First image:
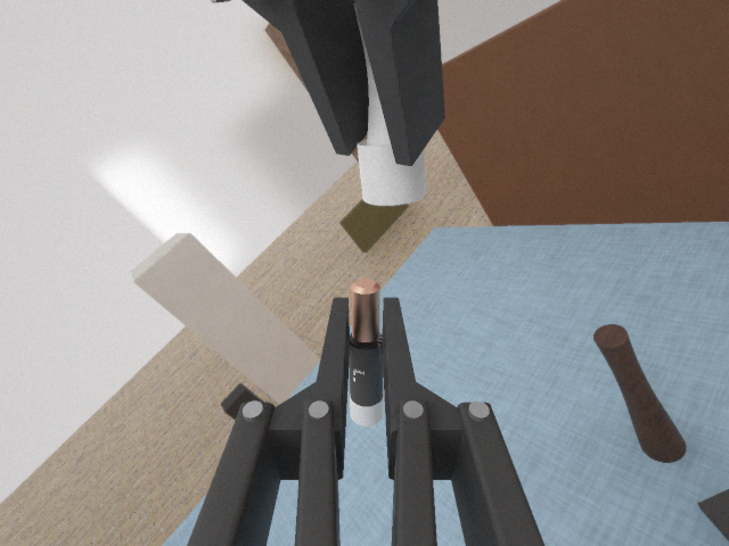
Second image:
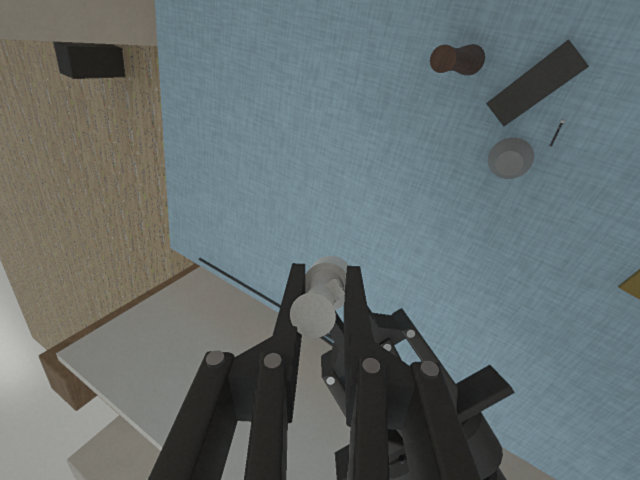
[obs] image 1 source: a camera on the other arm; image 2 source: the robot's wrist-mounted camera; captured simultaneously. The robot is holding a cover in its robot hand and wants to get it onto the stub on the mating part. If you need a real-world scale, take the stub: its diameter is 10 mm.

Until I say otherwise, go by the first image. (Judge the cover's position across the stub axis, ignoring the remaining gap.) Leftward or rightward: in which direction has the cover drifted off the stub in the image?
Rightward
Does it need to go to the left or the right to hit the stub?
left
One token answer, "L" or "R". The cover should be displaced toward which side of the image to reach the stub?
L
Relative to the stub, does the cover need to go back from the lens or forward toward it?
Forward toward the lens, 4.0 mm.
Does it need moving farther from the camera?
No.
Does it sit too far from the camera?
Yes.
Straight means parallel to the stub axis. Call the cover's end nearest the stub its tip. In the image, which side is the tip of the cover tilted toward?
Right
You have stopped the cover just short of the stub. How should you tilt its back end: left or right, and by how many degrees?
Right, 5°
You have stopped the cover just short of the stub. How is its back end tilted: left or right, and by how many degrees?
Left, 5°
